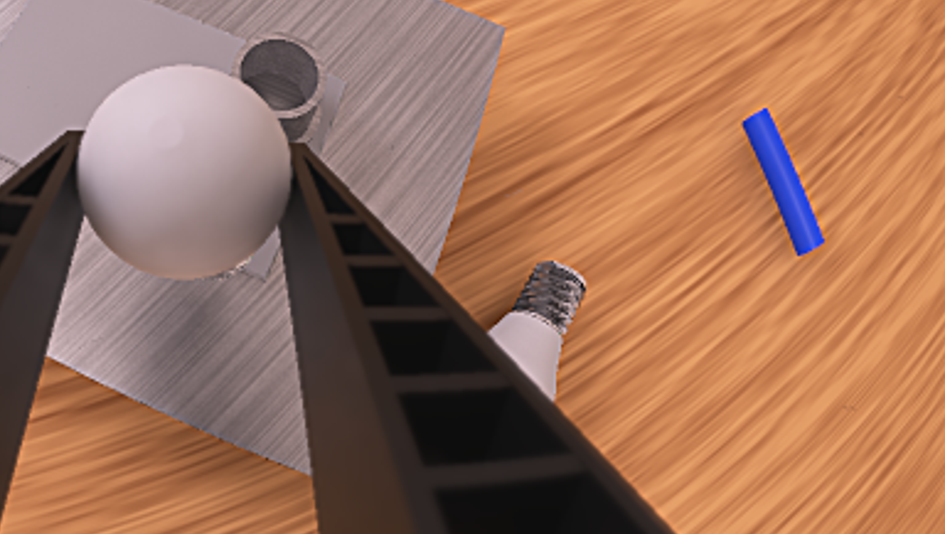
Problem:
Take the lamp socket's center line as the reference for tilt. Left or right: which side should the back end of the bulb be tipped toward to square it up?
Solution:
Right

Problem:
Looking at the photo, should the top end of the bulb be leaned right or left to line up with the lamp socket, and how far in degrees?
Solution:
Right, 9°

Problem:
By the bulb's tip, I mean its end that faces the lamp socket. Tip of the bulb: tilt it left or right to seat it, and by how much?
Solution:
Left by 9°

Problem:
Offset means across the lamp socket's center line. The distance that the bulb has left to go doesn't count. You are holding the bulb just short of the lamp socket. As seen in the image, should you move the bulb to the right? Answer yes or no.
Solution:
Yes

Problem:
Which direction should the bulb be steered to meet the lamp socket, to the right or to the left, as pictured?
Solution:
It should be steered to the right.

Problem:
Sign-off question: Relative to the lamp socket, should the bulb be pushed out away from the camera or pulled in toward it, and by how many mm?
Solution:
Out away from the camera, 42.1 mm
